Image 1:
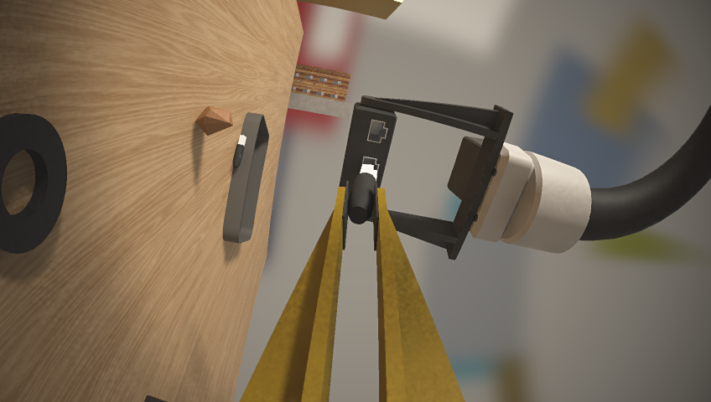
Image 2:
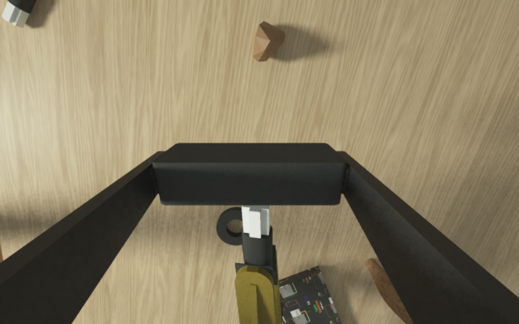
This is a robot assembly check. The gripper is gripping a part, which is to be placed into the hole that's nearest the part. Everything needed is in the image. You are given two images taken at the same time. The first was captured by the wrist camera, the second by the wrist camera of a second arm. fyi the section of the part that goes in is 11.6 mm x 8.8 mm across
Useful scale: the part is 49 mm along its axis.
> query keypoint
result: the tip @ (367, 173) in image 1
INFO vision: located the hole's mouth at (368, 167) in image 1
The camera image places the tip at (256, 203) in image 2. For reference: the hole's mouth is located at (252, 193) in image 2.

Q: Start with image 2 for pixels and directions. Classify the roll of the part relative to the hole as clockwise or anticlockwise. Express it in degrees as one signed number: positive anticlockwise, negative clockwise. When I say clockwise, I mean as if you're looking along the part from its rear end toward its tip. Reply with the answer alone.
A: 10
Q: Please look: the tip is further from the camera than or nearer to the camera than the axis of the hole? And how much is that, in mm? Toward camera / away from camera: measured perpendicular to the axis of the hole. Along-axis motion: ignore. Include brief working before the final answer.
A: Image 2: tip at (256, 203), hole at (252, 193)
Image 1: tip at (367, 173), hole at (368, 167)
Let g be the gap along the axis, d the offset away from image 2's camera, and s the offset to the right in image 2
s ≈ 1.8 mm
In image 2 it looks 4.5 mm out along the axis: 0.87 g - 0.5 d + 0.01 s = 4.5
In image 1 it looks -0.4 mm across the axis (right is positive): -0.96 d - 0.27 s = -0.4
Solving: g = 5.1 mm, d = -0.1 mm
Answer: Nearer, 0.1 mm
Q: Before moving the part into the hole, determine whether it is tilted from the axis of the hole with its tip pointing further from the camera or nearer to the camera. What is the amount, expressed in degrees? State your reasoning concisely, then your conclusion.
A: Tip at (256, 203)
30 mm back along its center line: (258, 250)
If it were straight, that would be at (256, 255)
The difference has a component of 4.8 px further from the camera
At about 1.56 px/mm, that's 4.8 / 1.56 = 3.1 mm
Its rear end leans asin(3.1 / 30) = 6° that way, so its tip points nearer to the camera
Answer: Nearer, 6 degrees
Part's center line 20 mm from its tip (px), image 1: (364, 187)
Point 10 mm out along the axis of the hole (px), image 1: (368, 173)
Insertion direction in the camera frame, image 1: [0.02, -0.48, 0.88]
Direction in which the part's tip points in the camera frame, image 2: [-0.02, -0.89, -0.46]
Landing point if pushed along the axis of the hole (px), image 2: (256, 193)
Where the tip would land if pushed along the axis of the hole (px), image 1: (367, 170)
